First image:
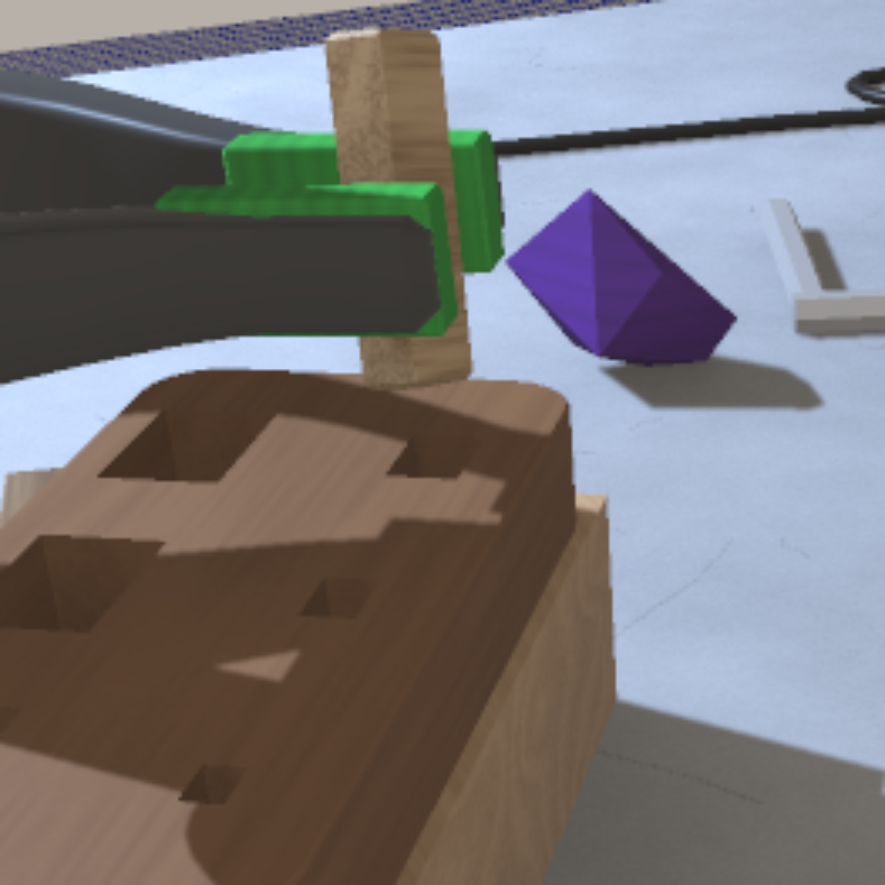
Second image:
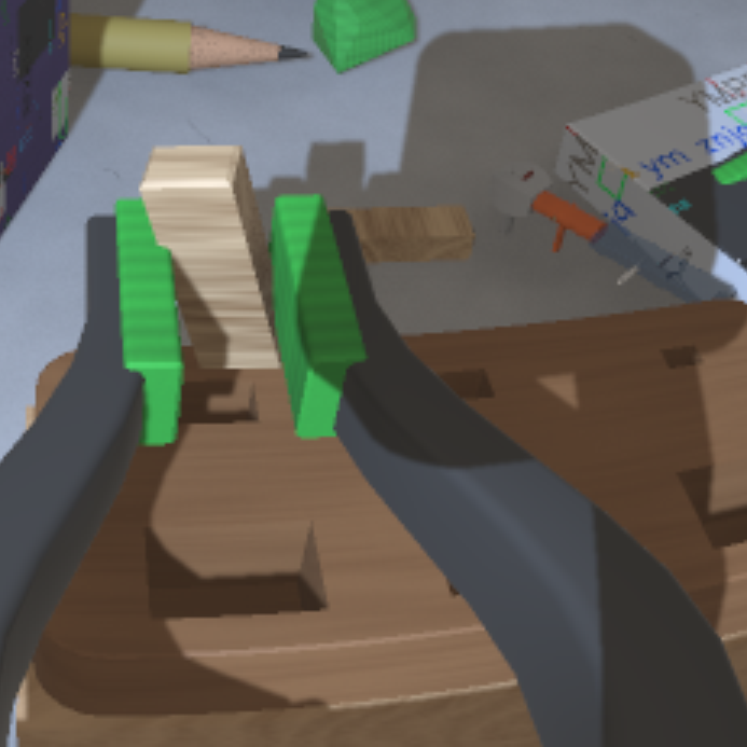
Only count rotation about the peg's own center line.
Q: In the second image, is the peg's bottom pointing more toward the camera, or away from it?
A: Away
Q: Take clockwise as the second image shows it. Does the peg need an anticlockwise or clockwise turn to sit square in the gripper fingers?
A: Anticlockwise
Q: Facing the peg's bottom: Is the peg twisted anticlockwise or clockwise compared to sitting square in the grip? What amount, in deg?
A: 16° anticlockwise
